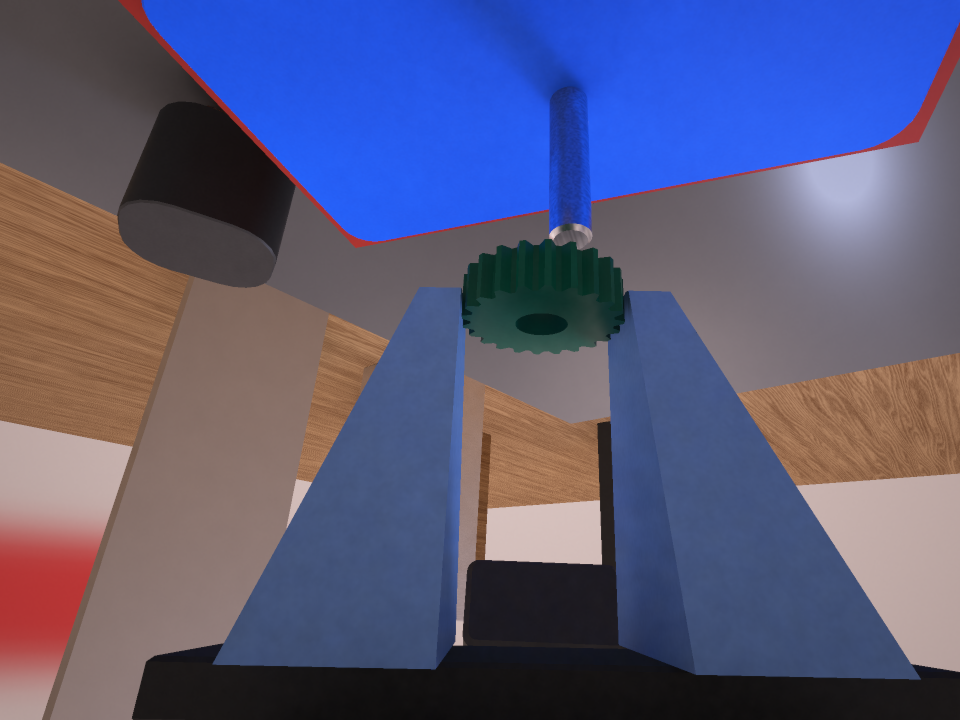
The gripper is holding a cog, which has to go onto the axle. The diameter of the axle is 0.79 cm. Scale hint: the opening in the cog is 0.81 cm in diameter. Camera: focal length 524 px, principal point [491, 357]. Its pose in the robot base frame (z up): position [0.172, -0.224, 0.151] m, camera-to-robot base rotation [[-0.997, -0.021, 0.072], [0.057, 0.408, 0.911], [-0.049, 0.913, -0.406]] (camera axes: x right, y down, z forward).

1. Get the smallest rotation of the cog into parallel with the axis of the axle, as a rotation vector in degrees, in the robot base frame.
[3, 0, 0]

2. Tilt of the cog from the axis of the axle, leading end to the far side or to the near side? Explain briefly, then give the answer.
If it were straight, the cog would be seen about 58° from end-on
It's seen about 61° from end-on
Its rear end leans 61 - 58 = 3° to the far side, so its leading end points to the near side
So: near side

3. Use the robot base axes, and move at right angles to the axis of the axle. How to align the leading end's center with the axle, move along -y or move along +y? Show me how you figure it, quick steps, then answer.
Move right ≈ 4.8 mm, along [-1.00, -0.06, 0.00]
Move to the far side ≈ 7.7 mm, along [-0.06, 1.00, 0.00]
y: 4.8 × -0.06 + 7.7 × 1.0 = 7.4 mm
So: +y

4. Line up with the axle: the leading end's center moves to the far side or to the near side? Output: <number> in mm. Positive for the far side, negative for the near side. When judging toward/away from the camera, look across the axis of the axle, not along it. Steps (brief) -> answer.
Leading end at [542, 283], axle at [570, 240]
Gap along the axis ≈ 13.8 mm
Pushed straight on, it lands at [542, 214]
Its miss has a component of 27.7 px to the near side
Scale that way ≈ 3.59 px/mm
Offset = 27.7 / 3.59 = 7.7 mm
So: 7.7

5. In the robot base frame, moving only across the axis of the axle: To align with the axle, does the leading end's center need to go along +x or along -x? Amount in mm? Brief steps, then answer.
Move right ≈ 4.8 mm, along [-1.00, -0.06, 0.00]
Move to the far side ≈ 7.7 mm, along [-0.06, 1.00, 0.00]
x: 4.8 × -1.0 + 7.7 × -0.06 = -5.3 mm
So: -x, 5.3 mm

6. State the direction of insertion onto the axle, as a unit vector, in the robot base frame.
[0.00, 0.00, -1.00]
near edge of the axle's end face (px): [570, 230]
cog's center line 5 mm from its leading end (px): [541, 311]
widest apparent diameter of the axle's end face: 35 px
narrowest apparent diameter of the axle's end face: 21 px
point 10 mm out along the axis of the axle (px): [571, 287]
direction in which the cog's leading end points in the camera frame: [0.05, -0.93, 0.36]
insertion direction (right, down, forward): [0.05, -0.91, 0.41]
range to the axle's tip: 9.9 cm
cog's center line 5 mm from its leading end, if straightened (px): [541, 311]
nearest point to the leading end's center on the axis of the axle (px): [571, 307]
